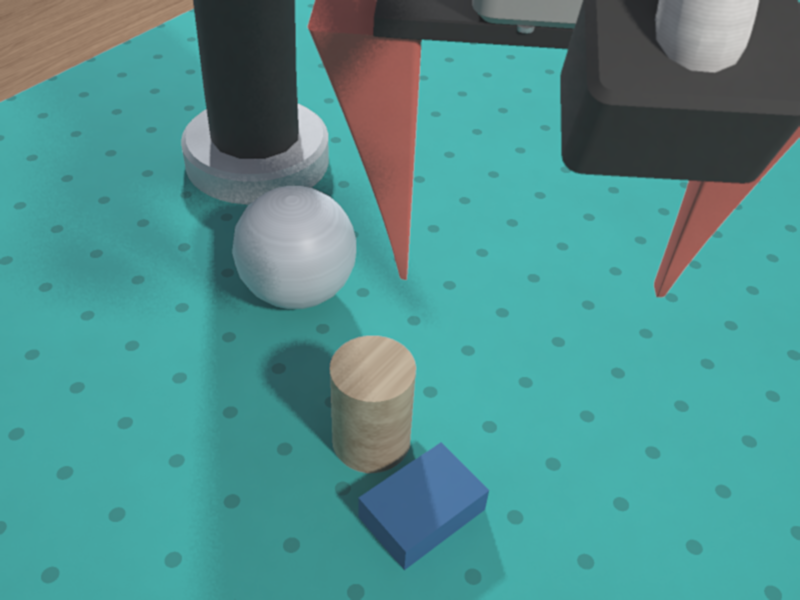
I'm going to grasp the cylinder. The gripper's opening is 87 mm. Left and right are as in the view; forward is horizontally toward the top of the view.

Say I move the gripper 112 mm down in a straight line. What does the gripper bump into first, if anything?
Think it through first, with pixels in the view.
Path of the gripper's tip: (530, 282) to (493, 461)
Height above the table: 115 mm to 3 mm
After 64 mm, a finger hits the cylinder at (396, 381).
Answer: The cylinder
